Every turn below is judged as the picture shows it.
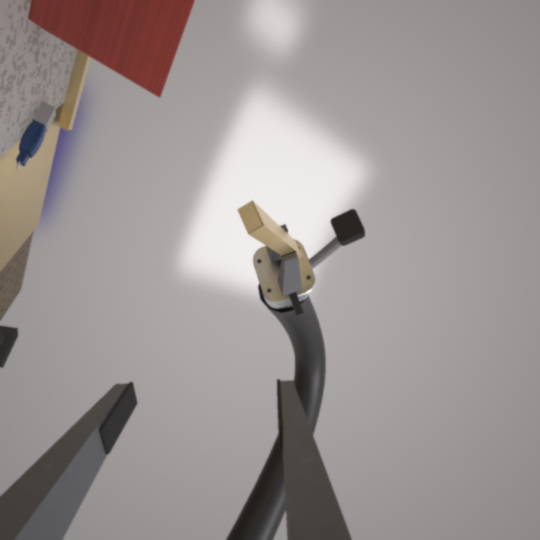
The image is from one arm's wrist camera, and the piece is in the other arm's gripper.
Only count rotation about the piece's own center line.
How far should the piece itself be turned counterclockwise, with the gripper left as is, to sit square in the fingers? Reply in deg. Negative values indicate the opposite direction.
-5
